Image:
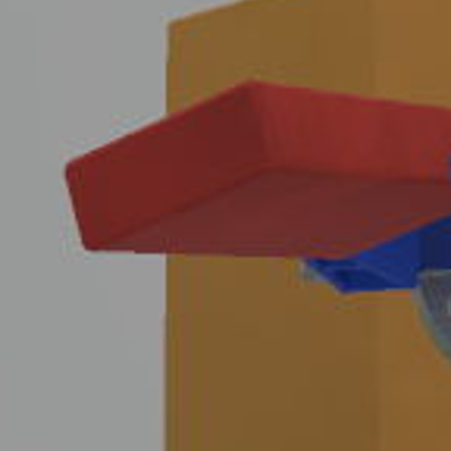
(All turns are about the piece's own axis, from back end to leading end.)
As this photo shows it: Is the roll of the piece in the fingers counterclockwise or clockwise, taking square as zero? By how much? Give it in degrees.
counterclockwise, 17 degrees

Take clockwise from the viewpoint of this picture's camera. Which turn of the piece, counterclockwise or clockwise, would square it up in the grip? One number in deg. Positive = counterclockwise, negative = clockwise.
-17
